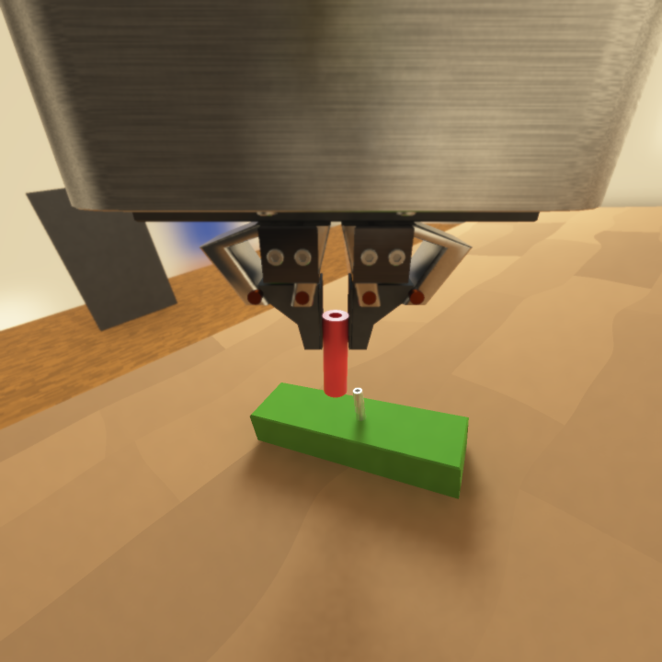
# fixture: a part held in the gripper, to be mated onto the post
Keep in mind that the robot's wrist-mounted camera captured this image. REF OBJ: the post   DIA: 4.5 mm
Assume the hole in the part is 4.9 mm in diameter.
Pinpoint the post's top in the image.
[357, 390]

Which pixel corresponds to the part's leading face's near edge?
[336, 398]

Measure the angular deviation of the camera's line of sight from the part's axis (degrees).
52°

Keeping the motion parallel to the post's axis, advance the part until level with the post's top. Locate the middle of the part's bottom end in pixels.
[335, 393]

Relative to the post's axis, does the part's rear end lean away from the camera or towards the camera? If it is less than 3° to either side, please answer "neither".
neither

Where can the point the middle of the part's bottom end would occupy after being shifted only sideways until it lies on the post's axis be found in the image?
[357, 387]

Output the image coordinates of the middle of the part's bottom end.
[335, 390]

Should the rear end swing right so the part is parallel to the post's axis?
No

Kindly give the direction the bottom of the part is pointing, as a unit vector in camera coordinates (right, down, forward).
[0.00, 0.88, 0.47]

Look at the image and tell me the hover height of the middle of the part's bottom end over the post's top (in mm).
1.4 mm

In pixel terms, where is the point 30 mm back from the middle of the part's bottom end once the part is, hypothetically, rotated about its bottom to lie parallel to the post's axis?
[323, 324]

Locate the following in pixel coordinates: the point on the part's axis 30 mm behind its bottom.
[335, 324]
